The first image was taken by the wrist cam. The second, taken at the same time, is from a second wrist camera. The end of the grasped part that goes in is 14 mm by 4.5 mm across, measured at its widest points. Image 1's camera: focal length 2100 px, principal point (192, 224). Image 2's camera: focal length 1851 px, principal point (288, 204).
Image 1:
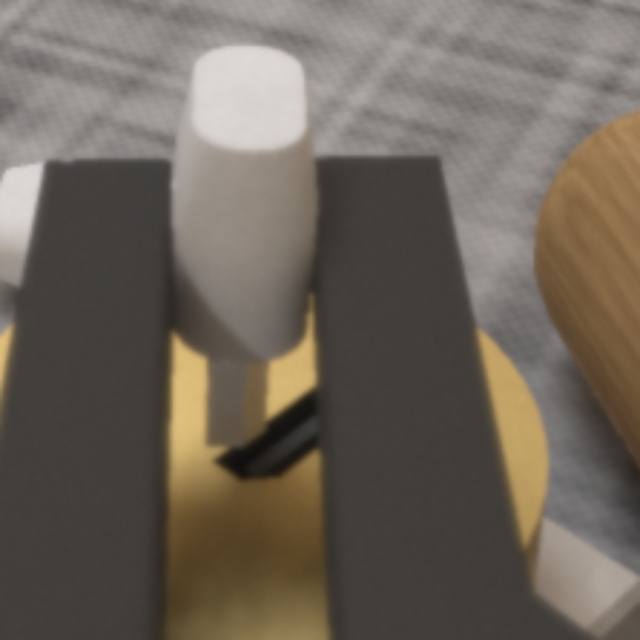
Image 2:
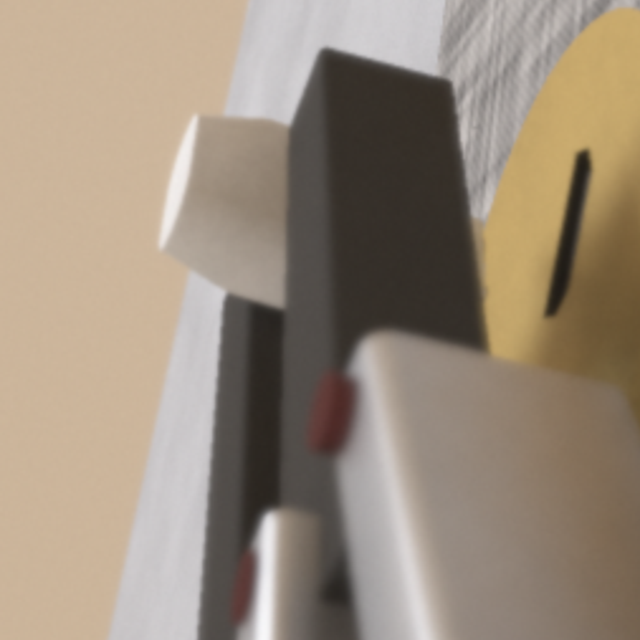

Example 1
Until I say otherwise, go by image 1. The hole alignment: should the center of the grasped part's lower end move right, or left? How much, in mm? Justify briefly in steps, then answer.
Leading end at (235, 388), hole at (298, 429)
Gap along the axis ≈ 6.8 mm
Pushed straight in, it lands at (236, 452)
Its miss has a component of 62.8 px left
Scale that way ≈ 12.61 px/mm
Offset = 62.8 / 12.61 = 5.0 mm
Answer: Right, 5.0 mm
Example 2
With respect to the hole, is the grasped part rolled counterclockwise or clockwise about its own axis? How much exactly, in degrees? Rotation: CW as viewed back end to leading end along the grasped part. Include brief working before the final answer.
Across its leading end, its midline runs from (205, 387) to (264, 388)
Matched to the hole, that would run from (214, 374) to (256, 402)
So it's rolled about 44° counterclockwise
Answer: Counterclockwise, 44°
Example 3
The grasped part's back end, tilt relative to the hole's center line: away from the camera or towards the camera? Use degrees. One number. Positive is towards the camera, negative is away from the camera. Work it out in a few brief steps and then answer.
Leading end at (235, 388)
20 mm back along its center line: (245, 172)
If it were straight, that would be at (232, 178)
The difference has a component of 6.8 px away from the camera
At about 8.43 px/mm, that's 6.8 / 8.43 = 0.8 mm
Its back end leans asin(0.8 / 20) = 2° that way, so its leading end points towards the camera
Answer: -2
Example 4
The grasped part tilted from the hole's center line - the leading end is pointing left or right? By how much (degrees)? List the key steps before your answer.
Leading end at (235, 388)
20 mm back along its center line: (245, 172)
If it were straight, that would be at (232, 178)
The difference has a component of 13.2 px right
At about 14.05 px/mm, that's 13.2 / 14.05 = 0.9 mm
Its back end leans asin(0.9 / 20) = 3° that way, so its leading end points left
Answer: Left, 3°
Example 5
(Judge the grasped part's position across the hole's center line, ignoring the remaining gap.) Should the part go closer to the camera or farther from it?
Farther
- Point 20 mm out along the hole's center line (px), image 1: (301, 231)
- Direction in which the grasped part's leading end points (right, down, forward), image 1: [-0.03, 0.81, 0.58]
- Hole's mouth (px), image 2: (570, 231)
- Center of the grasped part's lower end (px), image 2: (475, 275)
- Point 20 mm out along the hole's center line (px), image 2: (345, 174)
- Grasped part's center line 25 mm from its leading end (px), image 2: (194, 186)
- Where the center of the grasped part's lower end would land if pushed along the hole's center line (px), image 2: (550, 294)
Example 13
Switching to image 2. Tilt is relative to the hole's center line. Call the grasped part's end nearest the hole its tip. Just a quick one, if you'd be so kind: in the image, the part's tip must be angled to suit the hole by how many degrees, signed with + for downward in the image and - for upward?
-4°
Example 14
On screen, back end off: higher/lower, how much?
Higher, 4°
